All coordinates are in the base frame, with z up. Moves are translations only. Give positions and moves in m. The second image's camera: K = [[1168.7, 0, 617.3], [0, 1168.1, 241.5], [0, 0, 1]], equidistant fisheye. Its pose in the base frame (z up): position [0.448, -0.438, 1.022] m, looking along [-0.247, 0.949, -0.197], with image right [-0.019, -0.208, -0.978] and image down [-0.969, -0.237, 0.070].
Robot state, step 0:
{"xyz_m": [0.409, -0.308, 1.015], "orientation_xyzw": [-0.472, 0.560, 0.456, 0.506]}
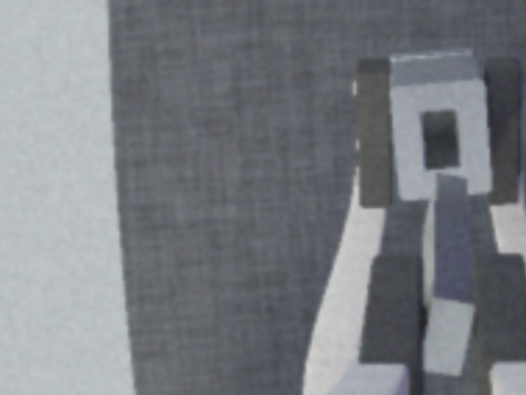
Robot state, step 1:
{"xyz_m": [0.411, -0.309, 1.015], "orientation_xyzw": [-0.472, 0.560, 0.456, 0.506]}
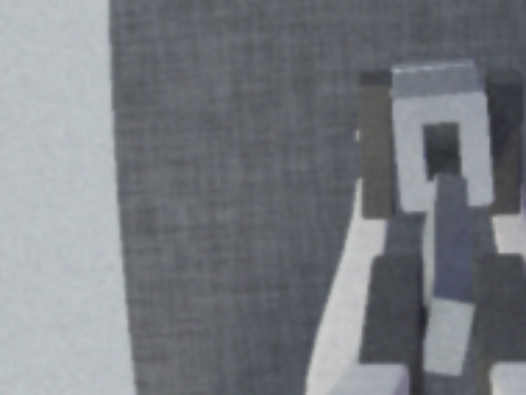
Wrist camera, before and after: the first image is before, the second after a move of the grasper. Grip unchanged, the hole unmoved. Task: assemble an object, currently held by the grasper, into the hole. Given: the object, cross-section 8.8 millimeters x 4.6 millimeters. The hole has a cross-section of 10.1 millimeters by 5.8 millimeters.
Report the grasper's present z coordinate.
1.015
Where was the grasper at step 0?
[0.409, -0.308, 1.015]
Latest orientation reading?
[-0.472, 0.560, 0.456, 0.506]
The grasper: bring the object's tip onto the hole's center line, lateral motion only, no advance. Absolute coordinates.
[0.410, -0.309, 1.014]
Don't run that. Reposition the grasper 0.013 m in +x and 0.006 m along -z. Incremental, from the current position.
[0.013, 0.000, -0.006]
